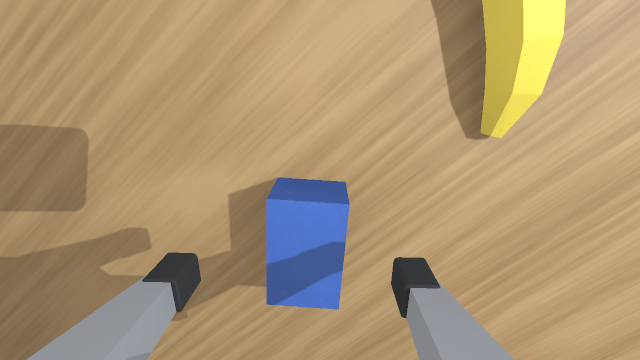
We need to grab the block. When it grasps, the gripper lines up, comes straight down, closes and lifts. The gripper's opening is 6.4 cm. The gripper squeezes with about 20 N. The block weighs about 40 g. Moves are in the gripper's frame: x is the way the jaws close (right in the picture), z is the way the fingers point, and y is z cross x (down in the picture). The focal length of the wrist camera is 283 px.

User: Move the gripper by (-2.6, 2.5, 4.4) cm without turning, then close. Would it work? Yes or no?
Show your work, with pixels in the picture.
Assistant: Open fingertips: (191, 255) and (316, 258)
Their height above the table: 0.5 cm
Way in: a finger hits the block at (316, 295).
Answer: No

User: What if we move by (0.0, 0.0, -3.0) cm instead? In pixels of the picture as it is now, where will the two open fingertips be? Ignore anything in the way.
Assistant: (145, 346) and (419, 353)

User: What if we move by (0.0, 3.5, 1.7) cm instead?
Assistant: (227, 310) and (376, 314)

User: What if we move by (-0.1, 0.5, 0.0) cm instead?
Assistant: (199, 279) and (388, 283)

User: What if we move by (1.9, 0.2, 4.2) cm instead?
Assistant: (277, 218) and (413, 220)

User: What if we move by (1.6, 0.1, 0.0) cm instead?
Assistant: (248, 271) and (441, 276)

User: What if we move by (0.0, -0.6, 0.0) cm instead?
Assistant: (197, 252) and (393, 256)

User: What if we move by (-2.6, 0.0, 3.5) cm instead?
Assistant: (174, 219) and (316, 221)
